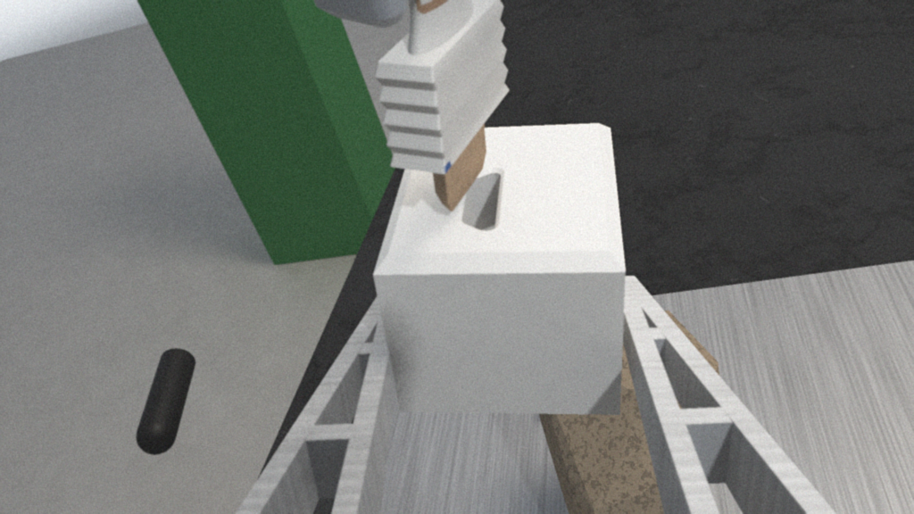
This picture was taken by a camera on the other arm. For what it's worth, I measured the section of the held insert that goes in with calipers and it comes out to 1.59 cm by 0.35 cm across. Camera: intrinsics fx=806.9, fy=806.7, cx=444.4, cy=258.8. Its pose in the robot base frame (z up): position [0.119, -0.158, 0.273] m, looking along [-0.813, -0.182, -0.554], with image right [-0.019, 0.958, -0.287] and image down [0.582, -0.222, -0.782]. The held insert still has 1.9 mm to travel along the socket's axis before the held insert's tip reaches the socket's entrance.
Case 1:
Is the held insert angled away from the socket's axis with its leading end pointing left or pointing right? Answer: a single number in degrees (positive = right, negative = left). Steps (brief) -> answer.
Leading end at (460, 188)
20 mm back along its center line: (447, 73)
If it were straight, that would be at (448, 72)
The difference has a component of 1.0 px left
At about 6.82 px/mm, that's 1.0 / 6.82 = 0.1 mm
Its rear end leans asin(0.1 / 20) = 0° that way
Answer: 0
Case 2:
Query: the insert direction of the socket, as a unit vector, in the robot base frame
[-0.01, -0.19, -0.98]
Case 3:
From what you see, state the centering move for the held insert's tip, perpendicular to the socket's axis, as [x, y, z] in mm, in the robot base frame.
[0.3, 3.1, -0.6]
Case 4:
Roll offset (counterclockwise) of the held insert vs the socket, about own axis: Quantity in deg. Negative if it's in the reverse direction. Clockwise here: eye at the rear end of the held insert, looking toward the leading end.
-17
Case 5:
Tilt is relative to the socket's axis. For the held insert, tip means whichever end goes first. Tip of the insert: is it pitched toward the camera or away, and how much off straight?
Away, 2°
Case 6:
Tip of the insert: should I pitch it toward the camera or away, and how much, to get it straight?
Toward, 2°
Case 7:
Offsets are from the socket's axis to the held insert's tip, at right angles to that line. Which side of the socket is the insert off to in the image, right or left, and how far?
Left, 3.2 mm
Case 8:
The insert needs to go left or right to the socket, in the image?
Right
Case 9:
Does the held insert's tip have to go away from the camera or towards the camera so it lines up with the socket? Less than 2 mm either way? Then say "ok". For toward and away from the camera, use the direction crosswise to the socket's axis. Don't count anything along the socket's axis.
ok
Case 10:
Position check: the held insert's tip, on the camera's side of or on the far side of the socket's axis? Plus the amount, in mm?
Far side, 0.4 mm
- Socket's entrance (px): (481, 197)
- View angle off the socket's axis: 58°
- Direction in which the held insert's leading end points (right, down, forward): [0.11, 0.78, 0.61]
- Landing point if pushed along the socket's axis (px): (461, 198)
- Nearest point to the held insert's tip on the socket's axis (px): (480, 187)
